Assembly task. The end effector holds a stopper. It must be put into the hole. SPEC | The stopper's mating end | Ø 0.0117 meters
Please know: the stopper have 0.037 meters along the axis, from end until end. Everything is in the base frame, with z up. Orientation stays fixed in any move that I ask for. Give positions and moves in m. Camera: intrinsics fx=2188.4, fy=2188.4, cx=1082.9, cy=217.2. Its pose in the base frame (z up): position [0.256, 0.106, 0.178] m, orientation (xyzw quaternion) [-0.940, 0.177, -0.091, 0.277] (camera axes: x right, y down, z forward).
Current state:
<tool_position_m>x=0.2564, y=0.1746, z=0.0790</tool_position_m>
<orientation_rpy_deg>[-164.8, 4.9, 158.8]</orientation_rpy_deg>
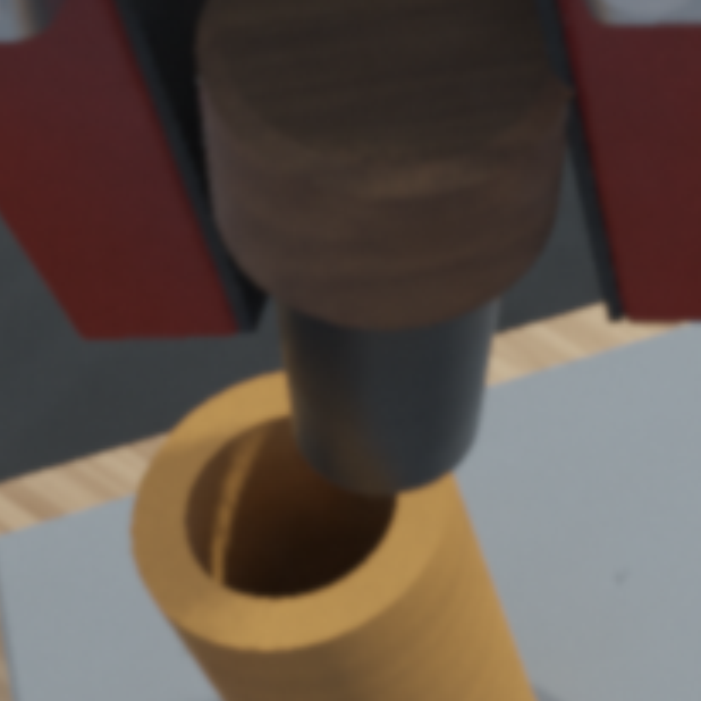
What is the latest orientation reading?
[-164.8, 4.9, 158.8]

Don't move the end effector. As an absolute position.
x=0.2564, y=0.1746, z=0.0790
